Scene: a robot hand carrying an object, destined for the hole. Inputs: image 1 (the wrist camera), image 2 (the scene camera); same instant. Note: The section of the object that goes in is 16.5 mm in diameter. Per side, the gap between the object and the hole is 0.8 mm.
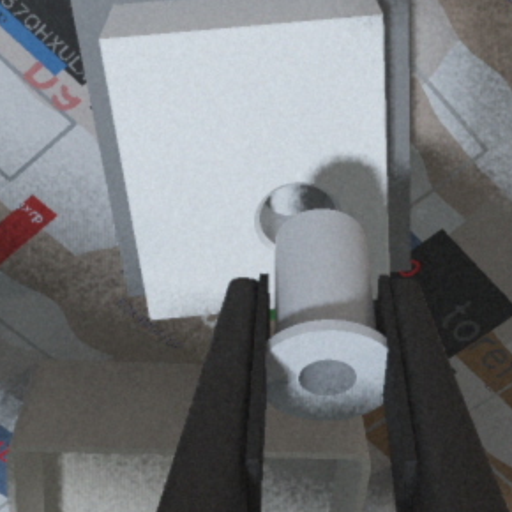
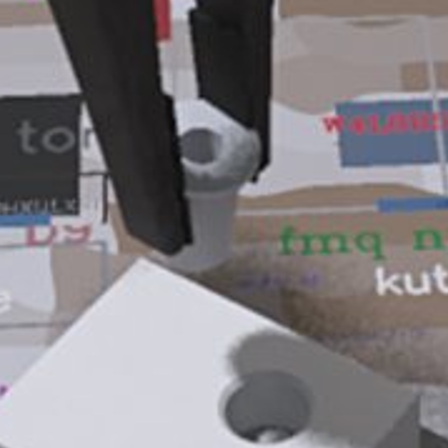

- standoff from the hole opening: 37.3 mm
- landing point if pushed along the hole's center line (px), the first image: x=305, y=147
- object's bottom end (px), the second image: x=191, y=237
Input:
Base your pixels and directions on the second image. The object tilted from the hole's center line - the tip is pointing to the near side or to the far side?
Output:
far side
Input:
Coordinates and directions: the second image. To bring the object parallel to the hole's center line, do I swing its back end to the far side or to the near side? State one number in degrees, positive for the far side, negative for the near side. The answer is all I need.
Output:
9
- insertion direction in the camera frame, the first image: [-0.06, -0.44, 0.89]
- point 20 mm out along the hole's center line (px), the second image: x=264, y=342
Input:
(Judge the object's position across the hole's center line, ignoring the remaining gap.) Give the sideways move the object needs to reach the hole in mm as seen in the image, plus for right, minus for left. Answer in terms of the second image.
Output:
+13.3 mm
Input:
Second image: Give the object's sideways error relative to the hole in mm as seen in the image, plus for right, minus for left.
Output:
-13.3 mm
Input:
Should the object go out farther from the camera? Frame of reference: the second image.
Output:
No
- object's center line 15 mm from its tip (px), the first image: x=323, y=306
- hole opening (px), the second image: x=267, y=407
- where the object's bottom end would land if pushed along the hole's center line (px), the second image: x=200, y=361
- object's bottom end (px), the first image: x=320, y=242
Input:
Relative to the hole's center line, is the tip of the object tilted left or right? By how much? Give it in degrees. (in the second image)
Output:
left, 6°
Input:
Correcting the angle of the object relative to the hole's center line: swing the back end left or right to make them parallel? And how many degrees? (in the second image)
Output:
left, 6°
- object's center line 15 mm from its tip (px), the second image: x=196, y=191
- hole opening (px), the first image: x=298, y=220
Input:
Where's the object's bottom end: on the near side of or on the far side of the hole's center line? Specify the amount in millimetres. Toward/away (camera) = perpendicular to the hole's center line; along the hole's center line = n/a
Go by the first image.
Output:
near side, 18.7 mm
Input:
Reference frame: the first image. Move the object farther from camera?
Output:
Yes
